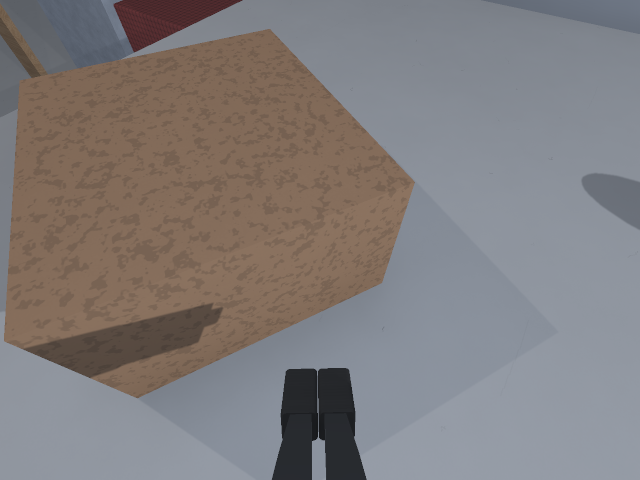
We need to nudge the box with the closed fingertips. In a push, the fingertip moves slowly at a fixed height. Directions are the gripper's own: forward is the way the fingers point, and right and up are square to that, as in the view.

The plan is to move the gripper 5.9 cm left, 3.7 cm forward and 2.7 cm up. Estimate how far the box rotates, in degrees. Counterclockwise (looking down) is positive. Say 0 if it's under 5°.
-11
